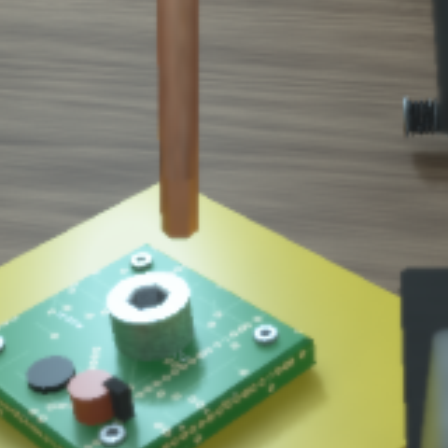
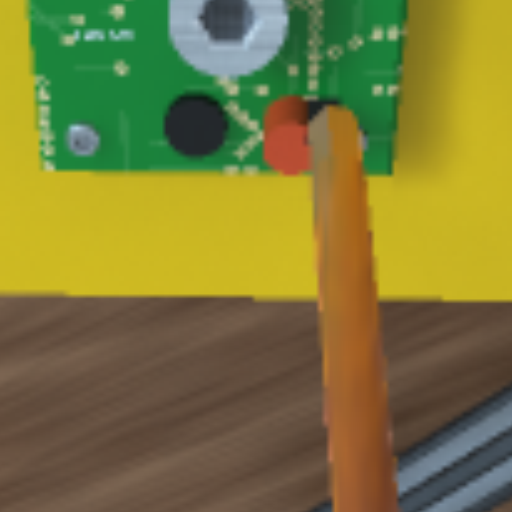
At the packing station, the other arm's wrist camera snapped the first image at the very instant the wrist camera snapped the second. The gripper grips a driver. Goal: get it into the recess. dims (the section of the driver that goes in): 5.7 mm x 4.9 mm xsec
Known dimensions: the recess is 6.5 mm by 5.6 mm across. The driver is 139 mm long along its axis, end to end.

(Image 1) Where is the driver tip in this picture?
(179, 231)

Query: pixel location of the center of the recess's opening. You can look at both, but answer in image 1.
(148, 296)

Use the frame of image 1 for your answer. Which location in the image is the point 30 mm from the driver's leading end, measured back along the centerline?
(177, 43)

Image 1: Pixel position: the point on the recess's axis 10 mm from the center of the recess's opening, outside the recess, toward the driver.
(139, 245)

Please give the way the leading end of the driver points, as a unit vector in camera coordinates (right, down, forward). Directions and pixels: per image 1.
[-0.05, 0.89, 0.46]

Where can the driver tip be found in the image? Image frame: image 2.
(334, 128)

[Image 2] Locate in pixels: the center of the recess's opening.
(227, 21)

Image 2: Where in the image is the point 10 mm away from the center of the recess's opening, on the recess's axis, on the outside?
(225, 78)

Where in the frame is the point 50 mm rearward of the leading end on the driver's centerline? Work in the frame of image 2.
(358, 424)

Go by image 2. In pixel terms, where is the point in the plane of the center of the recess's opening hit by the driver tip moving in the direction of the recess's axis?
(333, 25)

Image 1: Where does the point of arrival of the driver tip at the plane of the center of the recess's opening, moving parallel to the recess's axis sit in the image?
(193, 326)

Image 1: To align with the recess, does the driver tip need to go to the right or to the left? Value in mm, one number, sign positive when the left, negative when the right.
6.3

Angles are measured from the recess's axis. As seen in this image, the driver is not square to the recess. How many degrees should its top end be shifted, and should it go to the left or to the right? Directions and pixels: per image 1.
6 degrees, to the left

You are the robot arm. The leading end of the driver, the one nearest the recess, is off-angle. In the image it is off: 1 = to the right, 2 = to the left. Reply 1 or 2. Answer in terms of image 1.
2

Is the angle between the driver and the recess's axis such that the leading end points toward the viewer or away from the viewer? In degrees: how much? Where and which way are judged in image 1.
Toward, 2°

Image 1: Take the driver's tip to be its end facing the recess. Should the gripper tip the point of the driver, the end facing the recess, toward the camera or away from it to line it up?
Away from it

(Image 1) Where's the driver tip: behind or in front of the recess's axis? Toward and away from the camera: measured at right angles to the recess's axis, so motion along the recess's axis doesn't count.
In front

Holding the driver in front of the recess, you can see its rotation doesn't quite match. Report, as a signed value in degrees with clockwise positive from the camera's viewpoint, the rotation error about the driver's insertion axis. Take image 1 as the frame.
+12 degrees

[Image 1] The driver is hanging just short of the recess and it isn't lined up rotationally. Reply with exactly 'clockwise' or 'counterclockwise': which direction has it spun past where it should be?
clockwise

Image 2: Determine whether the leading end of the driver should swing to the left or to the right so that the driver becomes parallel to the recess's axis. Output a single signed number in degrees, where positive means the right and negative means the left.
2
